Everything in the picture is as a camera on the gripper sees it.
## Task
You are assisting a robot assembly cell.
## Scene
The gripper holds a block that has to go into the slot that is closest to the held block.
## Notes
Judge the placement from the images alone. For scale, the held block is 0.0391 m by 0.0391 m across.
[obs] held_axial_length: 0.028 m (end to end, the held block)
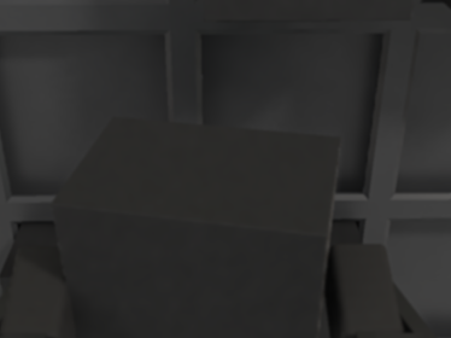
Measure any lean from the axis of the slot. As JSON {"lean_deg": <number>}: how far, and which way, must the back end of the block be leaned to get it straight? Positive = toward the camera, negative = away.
{"lean_deg": 2.1}
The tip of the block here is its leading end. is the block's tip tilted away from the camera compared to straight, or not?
no
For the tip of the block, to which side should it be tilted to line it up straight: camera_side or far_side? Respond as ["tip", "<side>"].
["tip", "far_side"]
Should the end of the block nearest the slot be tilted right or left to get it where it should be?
left
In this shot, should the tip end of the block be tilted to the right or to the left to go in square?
It should be tilted to the left.
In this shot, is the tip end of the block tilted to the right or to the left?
It's tilted to the right.
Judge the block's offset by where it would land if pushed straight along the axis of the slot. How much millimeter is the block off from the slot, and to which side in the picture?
15.9 mm to the left
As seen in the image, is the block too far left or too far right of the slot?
Too far left
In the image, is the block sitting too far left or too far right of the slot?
Left
